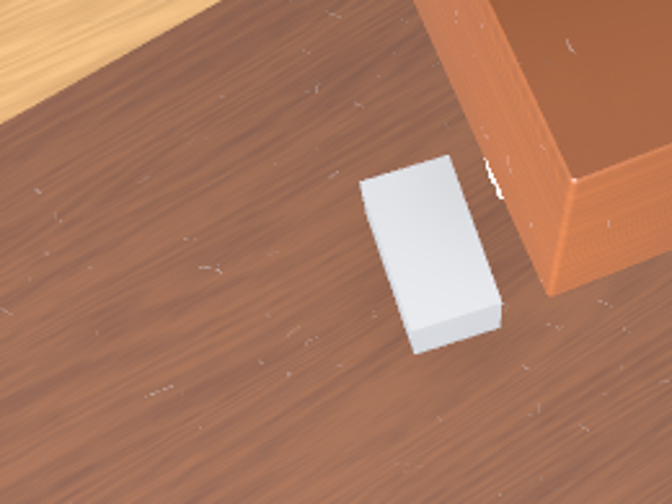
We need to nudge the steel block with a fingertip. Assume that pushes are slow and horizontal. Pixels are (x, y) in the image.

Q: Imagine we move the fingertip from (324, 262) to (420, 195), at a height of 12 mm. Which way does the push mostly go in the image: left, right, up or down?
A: right

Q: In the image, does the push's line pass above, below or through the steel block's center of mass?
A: Above it

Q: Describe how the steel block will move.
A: It slides, and turns clockwise by about 40° (seen from above).
